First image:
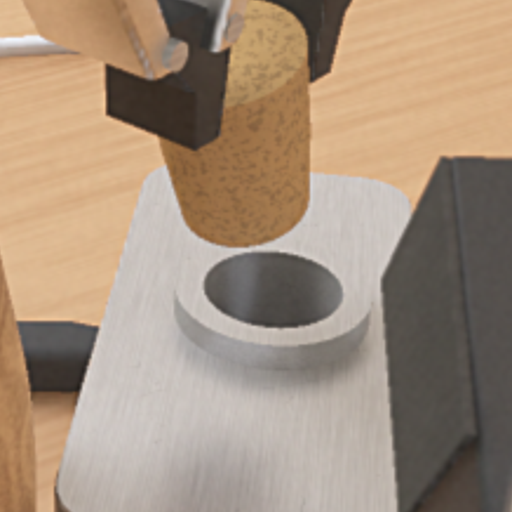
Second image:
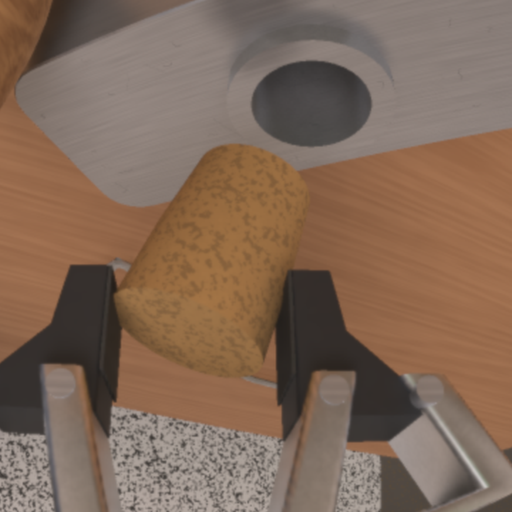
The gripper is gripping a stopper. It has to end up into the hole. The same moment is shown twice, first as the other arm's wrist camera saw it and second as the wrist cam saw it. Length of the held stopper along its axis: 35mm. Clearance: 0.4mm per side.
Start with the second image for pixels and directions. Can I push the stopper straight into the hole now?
Not yet. Swing the stopper's tail end 17° to the right and 3° away from the viewer, pivoting on its leading end. Move the stopper 12.3 mm to the right and 1.9 mm away from the viewer. Then slide it straight in.
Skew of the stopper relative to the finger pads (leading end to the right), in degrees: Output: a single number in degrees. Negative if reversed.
21
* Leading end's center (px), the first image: (244, 200)
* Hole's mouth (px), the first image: (273, 288)
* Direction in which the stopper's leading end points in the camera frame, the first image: [0.19, 0.68, 0.71]
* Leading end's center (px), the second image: (253, 187)
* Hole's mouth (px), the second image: (311, 106)
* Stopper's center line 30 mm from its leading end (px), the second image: (196, 312)
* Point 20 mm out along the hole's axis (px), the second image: (314, 173)
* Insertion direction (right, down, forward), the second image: [0.08, -0.89, 0.45]
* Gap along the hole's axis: 25.3 mm
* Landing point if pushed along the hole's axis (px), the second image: (256, 100)
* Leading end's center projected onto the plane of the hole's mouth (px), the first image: (236, 316)
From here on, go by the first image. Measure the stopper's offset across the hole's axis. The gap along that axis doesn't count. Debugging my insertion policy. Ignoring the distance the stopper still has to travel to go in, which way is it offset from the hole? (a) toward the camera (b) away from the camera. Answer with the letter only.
a
